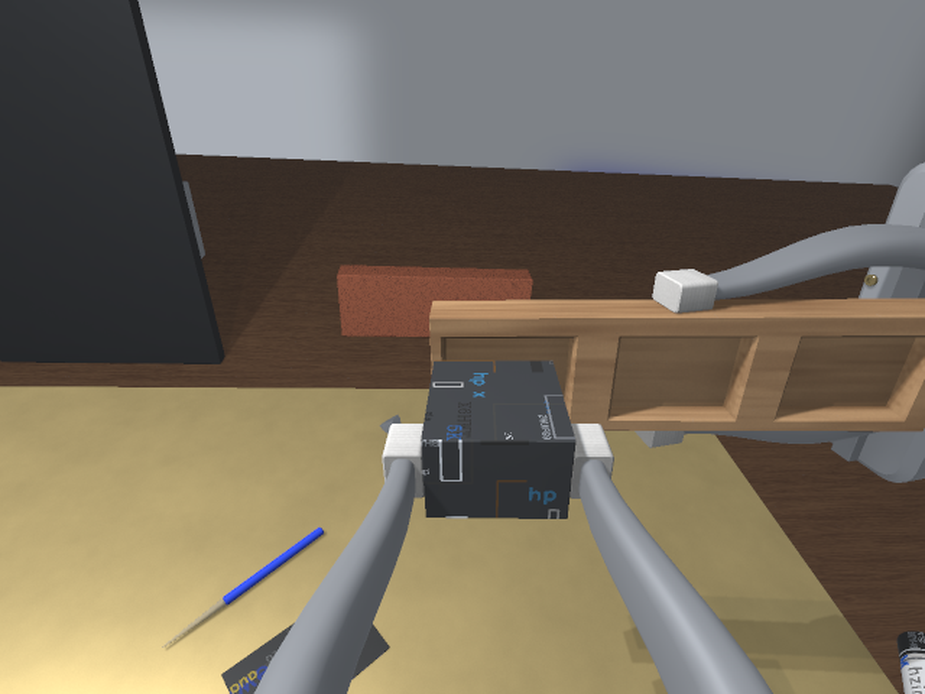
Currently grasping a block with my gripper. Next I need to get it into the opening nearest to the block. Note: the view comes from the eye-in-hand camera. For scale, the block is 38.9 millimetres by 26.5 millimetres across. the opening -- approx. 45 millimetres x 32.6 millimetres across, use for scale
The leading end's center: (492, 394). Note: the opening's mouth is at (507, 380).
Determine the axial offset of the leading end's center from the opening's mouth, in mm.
10.9 mm
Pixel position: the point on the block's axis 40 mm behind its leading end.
(496, 474)
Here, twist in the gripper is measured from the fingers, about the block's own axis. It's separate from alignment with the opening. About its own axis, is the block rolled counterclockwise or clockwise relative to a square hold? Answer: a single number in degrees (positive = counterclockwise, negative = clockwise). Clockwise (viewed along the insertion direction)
0
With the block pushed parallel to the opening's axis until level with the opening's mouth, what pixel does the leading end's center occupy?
(491, 378)
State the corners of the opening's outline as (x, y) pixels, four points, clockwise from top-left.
(443, 339), (574, 339), (566, 418), (446, 417)
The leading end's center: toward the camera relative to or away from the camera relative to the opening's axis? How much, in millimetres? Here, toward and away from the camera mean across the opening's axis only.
Toward, 1.2 mm
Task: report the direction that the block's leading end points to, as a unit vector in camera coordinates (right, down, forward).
[0.03, -0.44, 0.90]
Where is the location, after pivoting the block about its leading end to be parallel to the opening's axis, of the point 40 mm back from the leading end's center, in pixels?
(497, 474)
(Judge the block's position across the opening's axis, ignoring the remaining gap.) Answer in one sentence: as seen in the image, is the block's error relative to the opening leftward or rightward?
Its error is leftward.
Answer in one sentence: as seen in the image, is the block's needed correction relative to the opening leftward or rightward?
Its needed correction is rightward.
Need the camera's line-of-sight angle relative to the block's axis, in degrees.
32 degrees
